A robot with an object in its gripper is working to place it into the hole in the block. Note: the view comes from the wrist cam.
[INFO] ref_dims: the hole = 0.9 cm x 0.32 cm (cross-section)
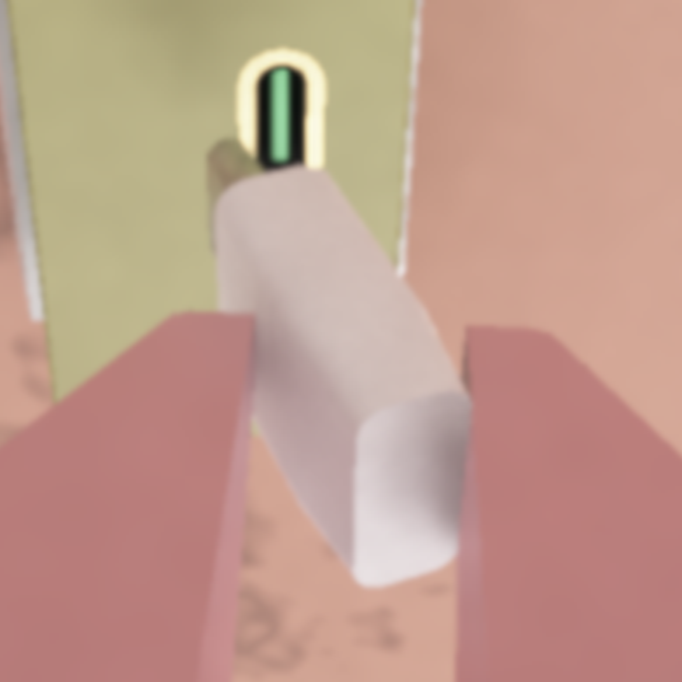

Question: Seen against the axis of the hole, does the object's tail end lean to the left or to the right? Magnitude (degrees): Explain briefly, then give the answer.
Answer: Tip at [227, 196]
20 mm back along its center line: [369, 424]
If it were straight, that would be at [243, 465]
The difference has a component of 128.6 px to the right
At about 20.83 px/mm, that's 128.6 / 20.83 = 6.2 mm
Its tail end leans asin(6.2 / 20) = 18° that way, so its tip points to the left
Final answer: 18° right

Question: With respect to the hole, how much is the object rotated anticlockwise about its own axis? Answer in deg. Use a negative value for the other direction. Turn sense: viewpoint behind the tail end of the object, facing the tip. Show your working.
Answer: Across its tip, its midline runs from [206, 201] to [247, 191]
Matched to the hole, that would run from [206, 201] to [247, 191]
So it's rolled about 0°
Final answer: 0

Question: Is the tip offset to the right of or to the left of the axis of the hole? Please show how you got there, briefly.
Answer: Tip at [227, 196], hole at [281, 124]
Gap along the axis ≈ 6.5 mm
Pushed straight in, it lands at [222, 125]
Its miss has a component of 58.5 px to the left
Scale that way ≈ 16.89 px/mm
Offset = 58.5 / 16.89 = 3.5 mm
Final answer: left

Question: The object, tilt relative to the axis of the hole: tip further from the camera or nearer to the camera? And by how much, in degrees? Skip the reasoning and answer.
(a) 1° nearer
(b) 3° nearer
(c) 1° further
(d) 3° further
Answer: d
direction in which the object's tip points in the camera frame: [-0.35, -0.56, 0.75]
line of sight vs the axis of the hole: 38°
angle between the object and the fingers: 26°
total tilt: 18°
